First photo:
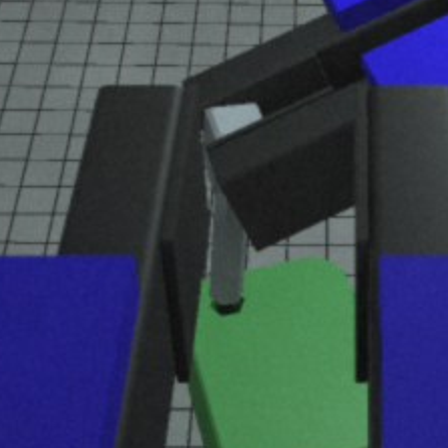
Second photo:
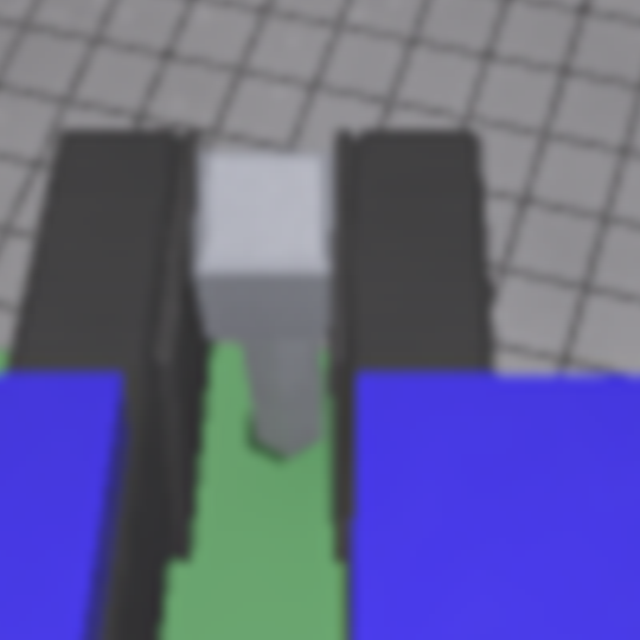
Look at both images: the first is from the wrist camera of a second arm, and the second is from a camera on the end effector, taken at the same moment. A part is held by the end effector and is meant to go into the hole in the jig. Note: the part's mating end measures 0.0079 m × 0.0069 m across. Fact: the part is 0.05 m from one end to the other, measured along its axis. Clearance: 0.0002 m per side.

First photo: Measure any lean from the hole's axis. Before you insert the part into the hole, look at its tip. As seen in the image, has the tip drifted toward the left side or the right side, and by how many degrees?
The left side, 5 degrees
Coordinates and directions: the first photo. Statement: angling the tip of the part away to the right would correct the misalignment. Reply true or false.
true
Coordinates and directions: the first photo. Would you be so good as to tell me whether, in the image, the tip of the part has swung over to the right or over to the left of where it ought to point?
It has swung 5° over to the left.
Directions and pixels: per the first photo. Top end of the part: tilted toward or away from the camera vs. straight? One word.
away
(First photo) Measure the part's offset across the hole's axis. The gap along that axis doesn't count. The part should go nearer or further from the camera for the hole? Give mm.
Nearer, 1.2 mm.
